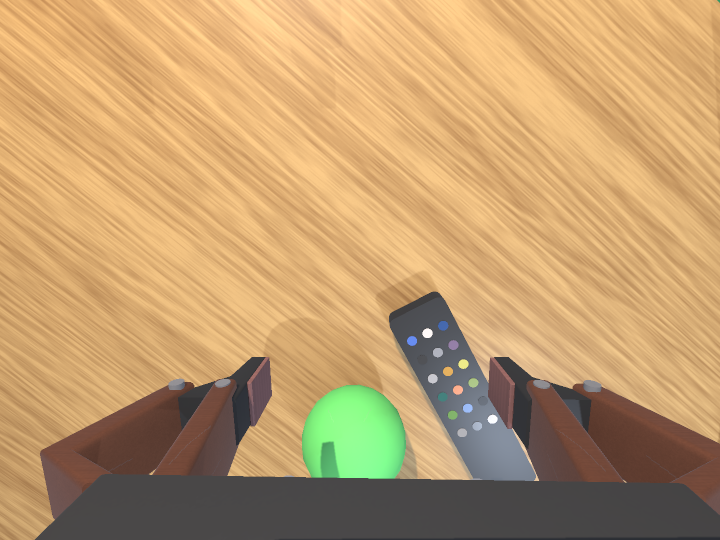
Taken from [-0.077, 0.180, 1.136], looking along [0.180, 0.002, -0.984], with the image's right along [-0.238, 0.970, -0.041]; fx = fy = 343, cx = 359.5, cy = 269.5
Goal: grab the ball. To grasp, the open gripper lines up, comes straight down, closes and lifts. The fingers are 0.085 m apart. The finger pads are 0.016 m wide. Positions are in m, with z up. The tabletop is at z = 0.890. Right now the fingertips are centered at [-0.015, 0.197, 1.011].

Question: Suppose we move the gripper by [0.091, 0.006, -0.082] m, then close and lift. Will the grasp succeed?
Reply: Yes

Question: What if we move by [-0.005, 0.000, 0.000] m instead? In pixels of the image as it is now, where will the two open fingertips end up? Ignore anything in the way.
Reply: [273, 363] and [492, 364]

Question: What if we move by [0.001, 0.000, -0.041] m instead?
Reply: [294, 340] and [461, 340]

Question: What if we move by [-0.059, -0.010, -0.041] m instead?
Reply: [299, 220] and [477, 217]

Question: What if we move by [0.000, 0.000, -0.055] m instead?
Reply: [300, 328] and [455, 327]

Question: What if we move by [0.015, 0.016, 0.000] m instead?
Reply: [301, 419] and [515, 421]

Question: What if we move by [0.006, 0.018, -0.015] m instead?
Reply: [318, 381] and [513, 381]

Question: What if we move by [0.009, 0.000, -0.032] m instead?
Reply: [286, 361] and [461, 361]

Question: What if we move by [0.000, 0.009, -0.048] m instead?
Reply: [313, 336] and [474, 336]
